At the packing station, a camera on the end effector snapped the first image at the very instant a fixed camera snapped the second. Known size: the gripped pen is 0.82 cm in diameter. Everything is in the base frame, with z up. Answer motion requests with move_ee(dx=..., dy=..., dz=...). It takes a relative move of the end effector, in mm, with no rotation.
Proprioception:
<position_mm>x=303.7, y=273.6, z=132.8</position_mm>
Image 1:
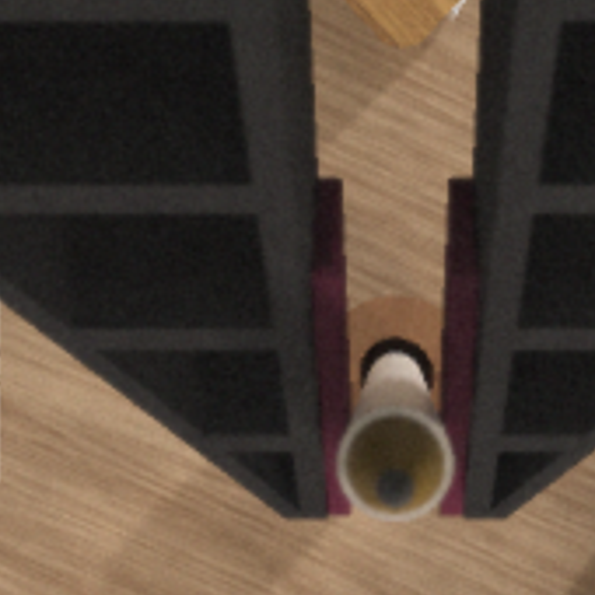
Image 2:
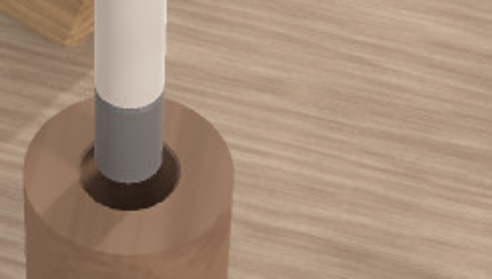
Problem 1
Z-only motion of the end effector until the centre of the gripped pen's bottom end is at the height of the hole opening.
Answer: move_ee(dx=0.0, dy=0.0, dz=-1.4)
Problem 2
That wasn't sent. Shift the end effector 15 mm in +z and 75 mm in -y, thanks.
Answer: move_ee(dx=0.0, dy=-75.0, dz=15.0)
